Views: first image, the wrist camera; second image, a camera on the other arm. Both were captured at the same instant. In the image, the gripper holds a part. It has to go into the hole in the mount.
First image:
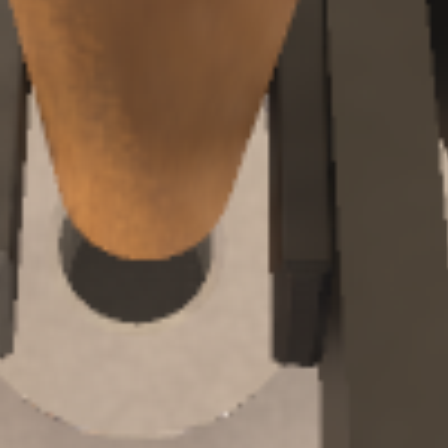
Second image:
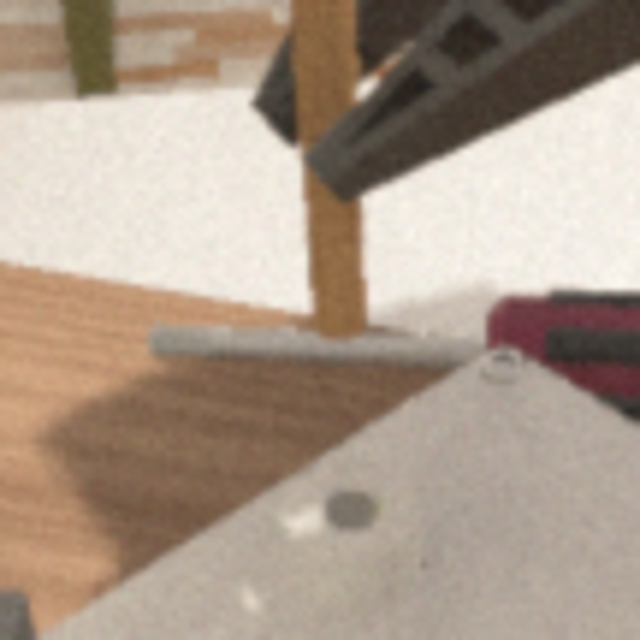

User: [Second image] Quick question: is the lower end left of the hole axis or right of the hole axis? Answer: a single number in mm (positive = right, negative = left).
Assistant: -0.2
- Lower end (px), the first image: (145, 171)
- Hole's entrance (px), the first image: (135, 244)
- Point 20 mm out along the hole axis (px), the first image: (135, 201)
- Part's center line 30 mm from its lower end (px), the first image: (150, 43)
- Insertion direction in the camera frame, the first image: [0.01, 0.20, 0.98]
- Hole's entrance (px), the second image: (351, 507)
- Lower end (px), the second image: (339, 323)
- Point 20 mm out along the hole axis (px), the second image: (345, 392)
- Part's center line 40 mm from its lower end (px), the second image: (323, 23)
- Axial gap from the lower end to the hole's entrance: 30.7 mm
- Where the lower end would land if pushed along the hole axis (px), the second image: (349, 505)
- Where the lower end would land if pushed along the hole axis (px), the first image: (143, 245)

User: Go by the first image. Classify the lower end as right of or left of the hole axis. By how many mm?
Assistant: Right, 0.4 mm
